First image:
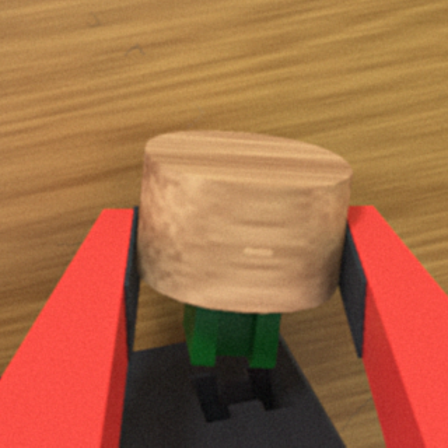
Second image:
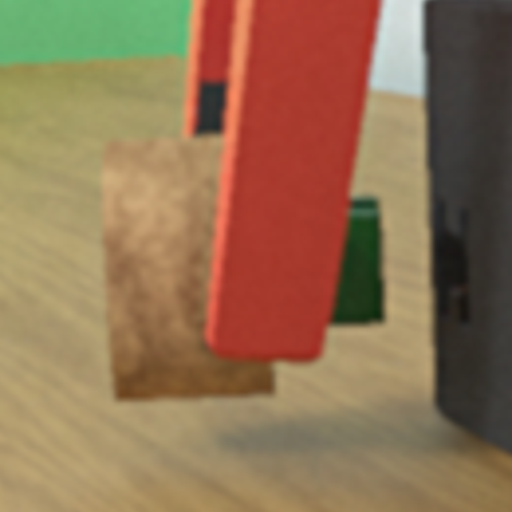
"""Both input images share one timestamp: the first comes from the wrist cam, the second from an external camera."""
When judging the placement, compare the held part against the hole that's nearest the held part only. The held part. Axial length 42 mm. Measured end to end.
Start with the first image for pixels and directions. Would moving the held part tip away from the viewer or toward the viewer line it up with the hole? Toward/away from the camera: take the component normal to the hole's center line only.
away

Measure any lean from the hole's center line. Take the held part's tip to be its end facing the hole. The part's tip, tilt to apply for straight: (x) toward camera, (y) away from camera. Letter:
y

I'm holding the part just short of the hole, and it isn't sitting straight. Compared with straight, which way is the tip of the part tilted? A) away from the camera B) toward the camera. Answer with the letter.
B

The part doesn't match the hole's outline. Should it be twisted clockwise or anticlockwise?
anticlockwise

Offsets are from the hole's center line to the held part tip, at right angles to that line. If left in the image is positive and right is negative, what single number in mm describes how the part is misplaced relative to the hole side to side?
+1.7 mm

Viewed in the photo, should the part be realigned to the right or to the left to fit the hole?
Right

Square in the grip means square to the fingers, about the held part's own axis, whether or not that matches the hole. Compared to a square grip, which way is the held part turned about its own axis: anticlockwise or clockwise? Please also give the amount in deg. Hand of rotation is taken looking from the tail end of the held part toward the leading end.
anticlockwise, 6°

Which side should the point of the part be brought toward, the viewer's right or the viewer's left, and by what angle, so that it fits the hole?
The viewer's right, 12°

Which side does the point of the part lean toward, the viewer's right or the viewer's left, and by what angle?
The viewer's left, 12°
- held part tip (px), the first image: (226, 347)
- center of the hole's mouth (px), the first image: (239, 390)
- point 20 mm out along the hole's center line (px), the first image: (230, 305)
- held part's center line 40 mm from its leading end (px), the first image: (247, 163)
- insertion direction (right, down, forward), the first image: [0.11, 0.96, 0.25]
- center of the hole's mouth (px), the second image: (451, 263)
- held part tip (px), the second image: (382, 259)
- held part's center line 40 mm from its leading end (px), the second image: (122, 270)
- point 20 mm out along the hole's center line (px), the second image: (325, 270)
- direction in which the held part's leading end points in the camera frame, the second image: [1.00, -0.04, -0.03]
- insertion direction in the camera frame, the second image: [0.98, -0.06, 0.18]
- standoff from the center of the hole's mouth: 11.4 mm
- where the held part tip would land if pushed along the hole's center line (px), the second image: (454, 254)
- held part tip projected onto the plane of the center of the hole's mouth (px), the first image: (232, 395)
